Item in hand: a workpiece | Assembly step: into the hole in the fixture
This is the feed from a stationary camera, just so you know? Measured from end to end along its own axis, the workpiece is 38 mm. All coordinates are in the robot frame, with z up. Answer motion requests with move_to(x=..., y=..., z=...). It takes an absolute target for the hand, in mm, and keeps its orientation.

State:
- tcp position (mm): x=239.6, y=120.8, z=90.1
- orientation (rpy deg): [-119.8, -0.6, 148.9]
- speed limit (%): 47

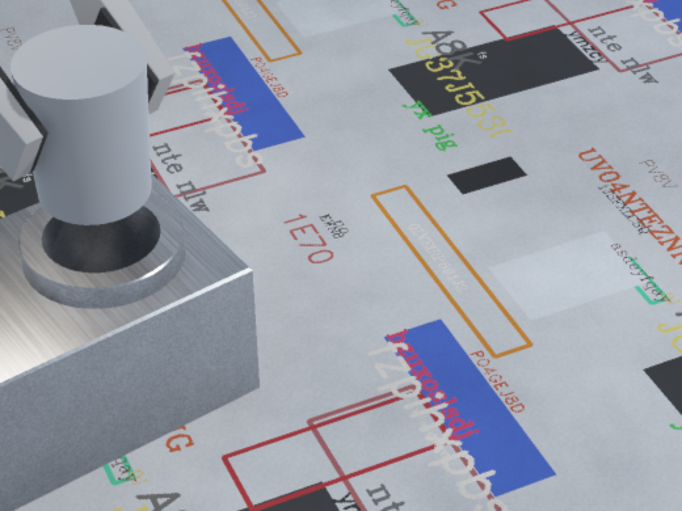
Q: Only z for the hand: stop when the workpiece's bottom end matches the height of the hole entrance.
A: move_to(x=239.6, y=120.8, z=75.8)
